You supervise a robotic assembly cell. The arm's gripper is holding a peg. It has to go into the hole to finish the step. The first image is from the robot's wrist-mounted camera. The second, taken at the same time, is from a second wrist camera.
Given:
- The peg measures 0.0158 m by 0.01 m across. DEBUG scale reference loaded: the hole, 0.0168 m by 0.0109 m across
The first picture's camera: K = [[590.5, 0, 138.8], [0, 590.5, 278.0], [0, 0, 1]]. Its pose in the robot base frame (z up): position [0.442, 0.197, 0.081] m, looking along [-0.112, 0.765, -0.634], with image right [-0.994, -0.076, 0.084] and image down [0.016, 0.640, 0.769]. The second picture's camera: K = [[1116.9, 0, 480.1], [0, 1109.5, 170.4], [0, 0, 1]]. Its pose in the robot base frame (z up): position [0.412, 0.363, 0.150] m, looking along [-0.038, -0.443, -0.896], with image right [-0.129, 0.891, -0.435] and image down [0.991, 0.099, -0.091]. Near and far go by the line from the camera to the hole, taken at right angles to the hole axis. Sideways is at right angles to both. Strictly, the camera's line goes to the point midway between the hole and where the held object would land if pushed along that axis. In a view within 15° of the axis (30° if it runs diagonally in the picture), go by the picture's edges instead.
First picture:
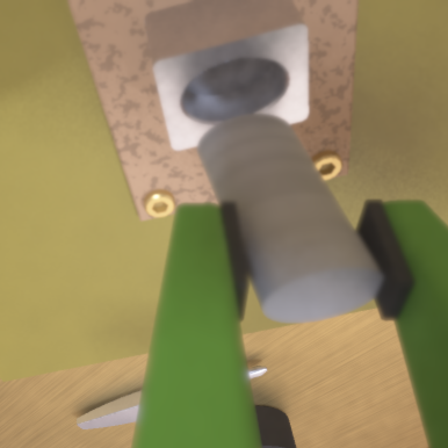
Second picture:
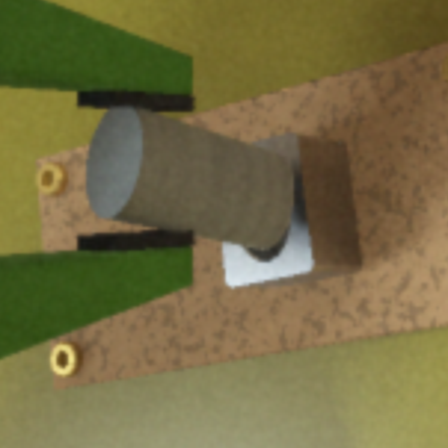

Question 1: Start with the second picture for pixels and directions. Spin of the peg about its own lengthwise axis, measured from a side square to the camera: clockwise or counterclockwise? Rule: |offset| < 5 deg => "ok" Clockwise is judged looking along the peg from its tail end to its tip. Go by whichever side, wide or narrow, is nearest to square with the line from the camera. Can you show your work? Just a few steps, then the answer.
Across its tip, its midline runs from (262, 249) to (274, 152)
Square to the camera, that would run from (255, 248) to (281, 153)
So it's rolled about 11° counterclockwise
So: Counterclockwise
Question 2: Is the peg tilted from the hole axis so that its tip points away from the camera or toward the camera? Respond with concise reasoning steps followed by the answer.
If it were straight, the peg would be seen about 37° from end-on
It's seen about 39° from end-on
Its tail end leans 39 - 37 = 2° away from the camera, so its tip points toward the camera
So: Toward
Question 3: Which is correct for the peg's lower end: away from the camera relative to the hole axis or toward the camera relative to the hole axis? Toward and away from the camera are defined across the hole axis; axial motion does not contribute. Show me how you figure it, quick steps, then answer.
The second picture: tip at (268, 200), hole at (261, 209)
The first picture: tip at (244, 141), hole at (234, 92)
Let g be the gap along the axis, d the offset away from the second picture's camera, and s the offset downward in the second picture
s ≈ -1.6 mm
In the second picture it looks -0.9 mm out along the axis: 0.6 g + 0.8 d + 0.01 s = -0.9
In the first picture it looks 7.7 mm out along the axis: 0.58 g - 0.74 d - 0.34 s = 7.7
Solving: g = 5.6 mm, d = -5.3 mm
So: Toward
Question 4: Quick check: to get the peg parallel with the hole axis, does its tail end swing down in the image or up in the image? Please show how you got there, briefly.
Tip at (268, 200)
30 mm back along its center line: (129, 164)
If it were straight, that would be at (133, 185)
The difference has a component of 21.1 px up in the image
At about 7.38 px/mm, that's 21.1 / 7.38 = 2.9 mm
Its tail end leans asin(2.9 / 30) = 6° that way, so its tip points down in the image
So: Down
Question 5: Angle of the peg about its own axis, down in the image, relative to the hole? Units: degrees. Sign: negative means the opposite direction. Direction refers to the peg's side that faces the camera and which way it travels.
12
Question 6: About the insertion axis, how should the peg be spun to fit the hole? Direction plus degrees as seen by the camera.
CCW 12°
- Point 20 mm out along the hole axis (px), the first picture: (261, 175)
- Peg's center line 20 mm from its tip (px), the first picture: (287, 225)
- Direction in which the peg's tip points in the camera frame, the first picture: [-0.18, -0.74, 0.65]
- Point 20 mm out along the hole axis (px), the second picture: (179, 201)
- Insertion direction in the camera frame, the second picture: [0.44, 0.09, 0.90]
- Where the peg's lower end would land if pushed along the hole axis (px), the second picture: (288, 203)
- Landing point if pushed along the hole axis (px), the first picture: (238, 120)
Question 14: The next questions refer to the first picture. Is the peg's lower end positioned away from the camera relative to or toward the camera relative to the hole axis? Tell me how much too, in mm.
Away, 5.5 mm
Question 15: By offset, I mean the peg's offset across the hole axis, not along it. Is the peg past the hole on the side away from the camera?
Yes
